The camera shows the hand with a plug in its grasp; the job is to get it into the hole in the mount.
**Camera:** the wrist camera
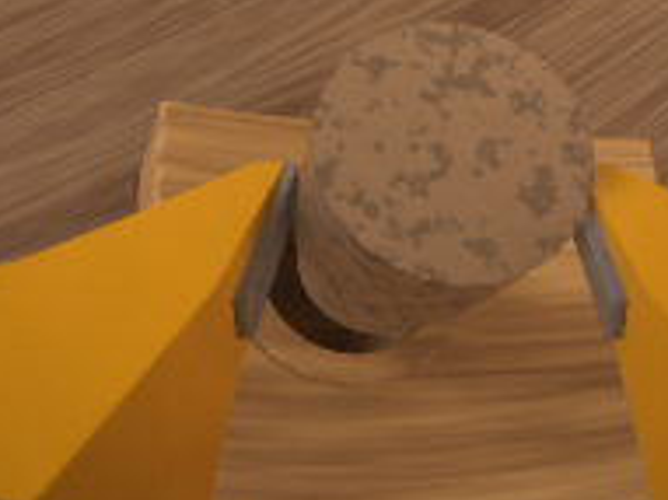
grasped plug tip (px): [376, 259]
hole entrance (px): [352, 264]
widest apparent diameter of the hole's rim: 186 px
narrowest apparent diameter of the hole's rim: 172 px
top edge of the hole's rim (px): [355, 177]
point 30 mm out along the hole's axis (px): [427, 216]
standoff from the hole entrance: 7.5 mm
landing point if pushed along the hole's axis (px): [360, 268]
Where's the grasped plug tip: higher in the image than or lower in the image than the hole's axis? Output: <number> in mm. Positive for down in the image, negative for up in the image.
0.6
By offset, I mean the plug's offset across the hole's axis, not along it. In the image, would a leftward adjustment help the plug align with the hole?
Yes
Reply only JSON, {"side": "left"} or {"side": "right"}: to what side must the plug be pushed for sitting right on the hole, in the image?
{"side": "left"}
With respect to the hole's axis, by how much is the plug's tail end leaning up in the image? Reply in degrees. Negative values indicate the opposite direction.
4
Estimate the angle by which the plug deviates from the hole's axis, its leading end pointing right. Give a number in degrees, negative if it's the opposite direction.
7
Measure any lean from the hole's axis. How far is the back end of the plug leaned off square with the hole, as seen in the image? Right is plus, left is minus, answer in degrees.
-7°
